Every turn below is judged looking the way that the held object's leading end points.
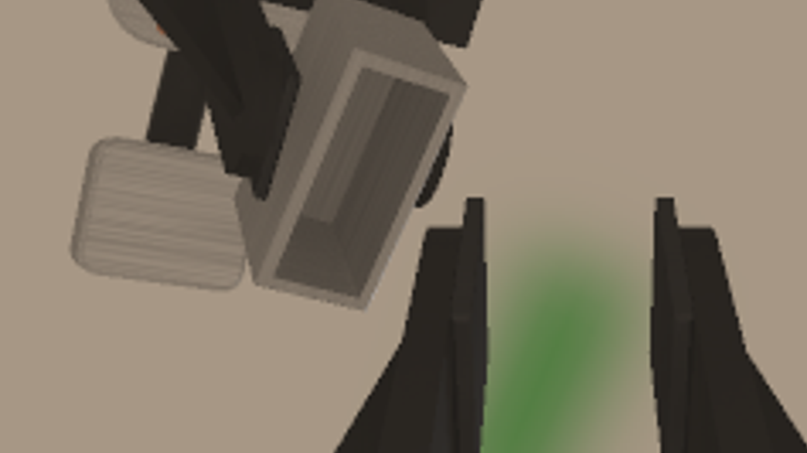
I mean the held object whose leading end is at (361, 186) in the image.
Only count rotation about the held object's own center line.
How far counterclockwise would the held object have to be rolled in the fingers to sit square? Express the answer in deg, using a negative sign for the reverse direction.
-6.0

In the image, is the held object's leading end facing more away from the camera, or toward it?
Toward

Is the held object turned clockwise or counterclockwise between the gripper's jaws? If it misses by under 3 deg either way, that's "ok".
Counterclockwise
